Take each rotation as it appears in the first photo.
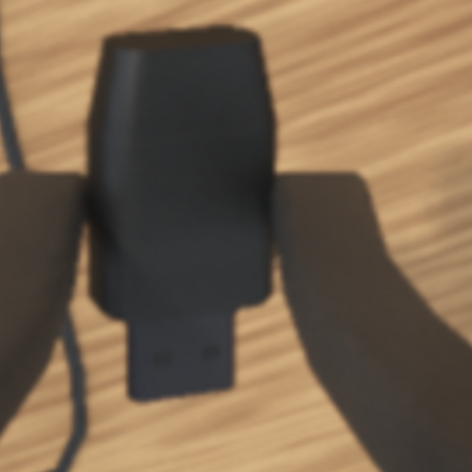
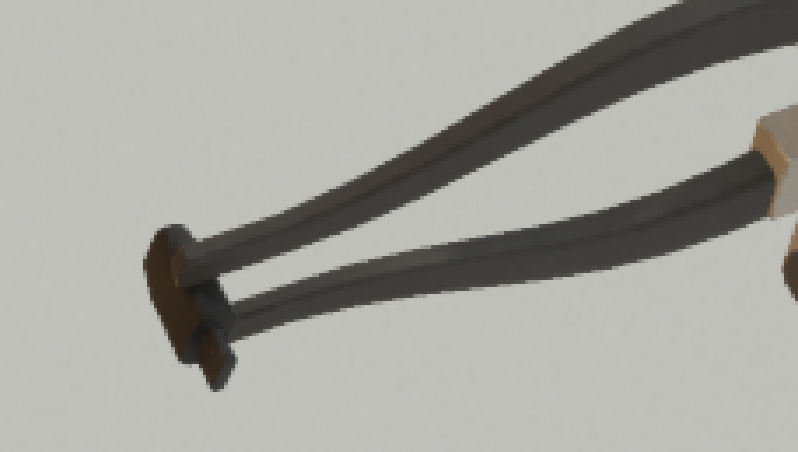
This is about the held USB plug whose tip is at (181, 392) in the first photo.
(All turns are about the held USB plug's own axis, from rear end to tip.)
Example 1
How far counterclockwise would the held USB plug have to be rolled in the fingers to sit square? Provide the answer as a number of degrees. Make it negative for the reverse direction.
-21
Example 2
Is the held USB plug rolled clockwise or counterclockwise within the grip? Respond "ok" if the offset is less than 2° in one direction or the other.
counterclockwise
